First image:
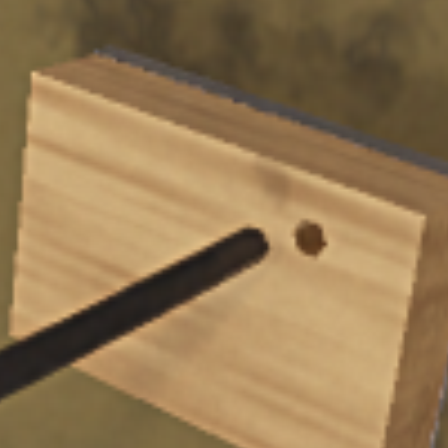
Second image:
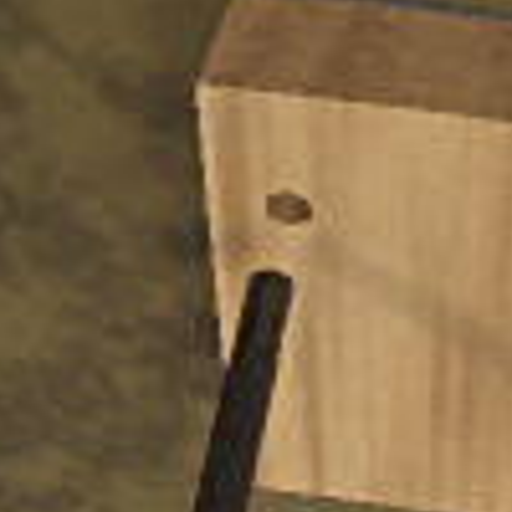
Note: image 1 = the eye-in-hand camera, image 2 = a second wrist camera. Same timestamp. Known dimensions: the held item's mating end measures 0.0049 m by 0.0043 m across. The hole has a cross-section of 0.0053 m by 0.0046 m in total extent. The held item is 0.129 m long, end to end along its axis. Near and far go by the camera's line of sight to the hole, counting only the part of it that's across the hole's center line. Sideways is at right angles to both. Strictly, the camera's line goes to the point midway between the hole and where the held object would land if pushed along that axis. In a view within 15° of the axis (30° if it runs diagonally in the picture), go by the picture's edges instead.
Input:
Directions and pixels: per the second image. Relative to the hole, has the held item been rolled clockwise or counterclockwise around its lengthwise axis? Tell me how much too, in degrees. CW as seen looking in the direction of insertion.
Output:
Unclear from this view: somewhere between 22° clockwise and 8° counterclockwise. I'd look again from closer, or from another side.
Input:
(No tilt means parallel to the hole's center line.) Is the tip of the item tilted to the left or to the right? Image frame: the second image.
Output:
The tip is tilted to the left.
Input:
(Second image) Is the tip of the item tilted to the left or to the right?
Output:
The tip is tilted to the left.
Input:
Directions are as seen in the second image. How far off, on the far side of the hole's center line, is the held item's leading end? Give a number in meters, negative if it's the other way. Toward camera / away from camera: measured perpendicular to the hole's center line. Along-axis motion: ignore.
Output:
+0.0033
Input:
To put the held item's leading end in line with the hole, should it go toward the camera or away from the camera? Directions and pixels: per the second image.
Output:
toward
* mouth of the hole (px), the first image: [309, 238]
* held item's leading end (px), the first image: [256, 243]
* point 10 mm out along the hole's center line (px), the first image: [264, 259]
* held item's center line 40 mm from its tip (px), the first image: [39, 355]
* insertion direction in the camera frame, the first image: [0.69, -0.19, 0.70]
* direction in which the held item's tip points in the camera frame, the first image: [0.69, -0.24, 0.68]
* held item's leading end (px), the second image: [272, 281]
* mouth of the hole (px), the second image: [288, 208]
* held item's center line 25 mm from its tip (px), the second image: [226, 483]
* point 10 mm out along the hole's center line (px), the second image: [264, 281]
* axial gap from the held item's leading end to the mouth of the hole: 0.0070 m
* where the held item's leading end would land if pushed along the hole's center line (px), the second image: [288, 231]
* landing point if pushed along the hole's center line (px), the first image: [287, 229]
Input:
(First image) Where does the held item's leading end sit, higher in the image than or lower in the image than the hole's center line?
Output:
higher
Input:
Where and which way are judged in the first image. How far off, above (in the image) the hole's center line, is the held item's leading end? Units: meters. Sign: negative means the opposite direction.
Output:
+0.0022
